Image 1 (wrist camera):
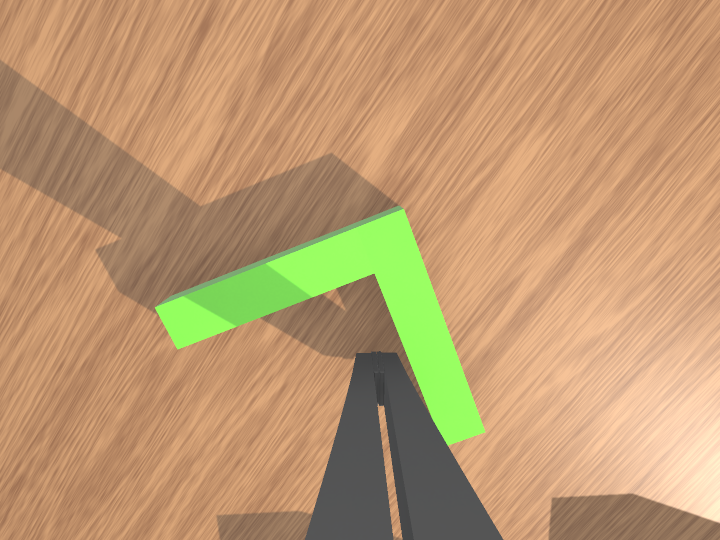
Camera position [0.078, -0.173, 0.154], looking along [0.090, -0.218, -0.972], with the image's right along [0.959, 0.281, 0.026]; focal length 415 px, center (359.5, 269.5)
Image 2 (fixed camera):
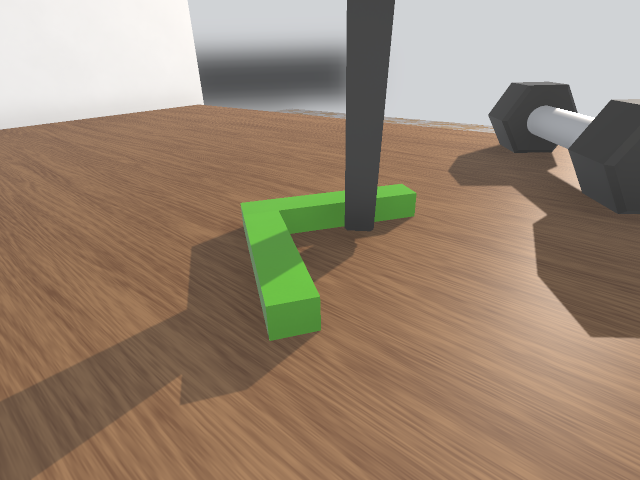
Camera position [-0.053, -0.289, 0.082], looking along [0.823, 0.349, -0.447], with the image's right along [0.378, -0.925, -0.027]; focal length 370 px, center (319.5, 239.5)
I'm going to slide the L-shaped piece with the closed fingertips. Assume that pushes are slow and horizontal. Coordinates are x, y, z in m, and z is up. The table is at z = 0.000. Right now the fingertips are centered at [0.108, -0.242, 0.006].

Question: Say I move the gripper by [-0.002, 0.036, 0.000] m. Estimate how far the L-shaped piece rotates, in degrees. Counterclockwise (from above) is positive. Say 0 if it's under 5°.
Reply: 22

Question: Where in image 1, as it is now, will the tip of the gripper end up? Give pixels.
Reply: [399, 281]

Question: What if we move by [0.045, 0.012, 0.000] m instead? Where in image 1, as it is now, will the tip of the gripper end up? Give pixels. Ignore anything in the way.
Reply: [493, 367]

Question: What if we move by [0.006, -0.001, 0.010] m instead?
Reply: [392, 386]

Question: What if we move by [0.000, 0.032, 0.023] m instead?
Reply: [409, 310]
